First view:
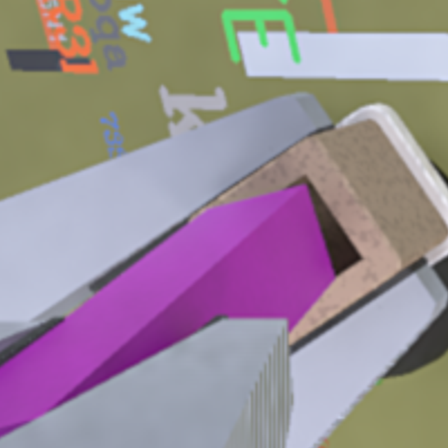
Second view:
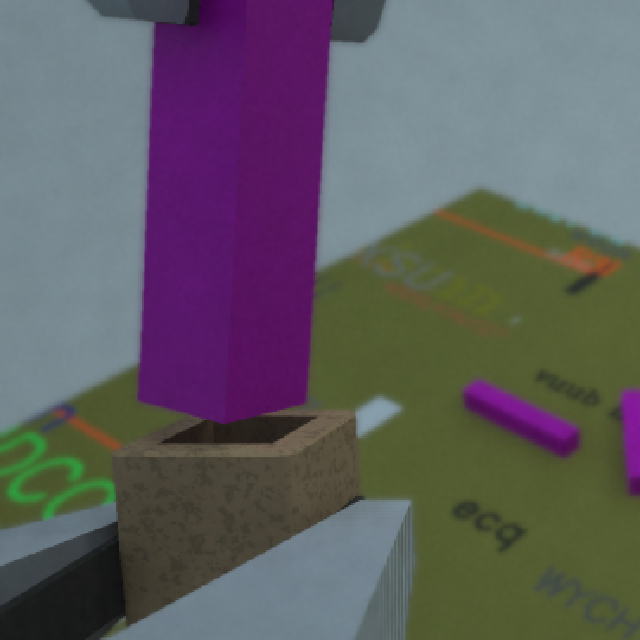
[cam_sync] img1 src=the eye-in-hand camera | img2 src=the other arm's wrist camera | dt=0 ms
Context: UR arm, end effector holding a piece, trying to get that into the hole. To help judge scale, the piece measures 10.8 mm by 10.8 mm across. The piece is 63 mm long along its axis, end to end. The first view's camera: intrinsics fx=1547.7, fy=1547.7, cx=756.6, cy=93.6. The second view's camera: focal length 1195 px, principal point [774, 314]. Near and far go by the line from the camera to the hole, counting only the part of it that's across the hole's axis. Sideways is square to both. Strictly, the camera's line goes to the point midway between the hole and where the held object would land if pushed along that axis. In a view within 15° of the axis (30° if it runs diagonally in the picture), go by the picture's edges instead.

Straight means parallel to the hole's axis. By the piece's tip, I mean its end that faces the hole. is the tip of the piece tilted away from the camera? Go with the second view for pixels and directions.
yes
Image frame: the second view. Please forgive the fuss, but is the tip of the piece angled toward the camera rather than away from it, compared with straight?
No
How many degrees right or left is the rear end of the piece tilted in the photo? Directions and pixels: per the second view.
6° right.
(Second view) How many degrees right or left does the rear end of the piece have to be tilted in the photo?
6° left.
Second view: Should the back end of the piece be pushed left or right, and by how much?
Left, 6°
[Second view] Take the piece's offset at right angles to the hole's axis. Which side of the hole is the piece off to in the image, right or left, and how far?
Left, 1.4 mm
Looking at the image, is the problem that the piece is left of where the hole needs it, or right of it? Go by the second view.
It's left of it.
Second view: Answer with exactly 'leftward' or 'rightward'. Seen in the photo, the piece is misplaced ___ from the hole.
leftward
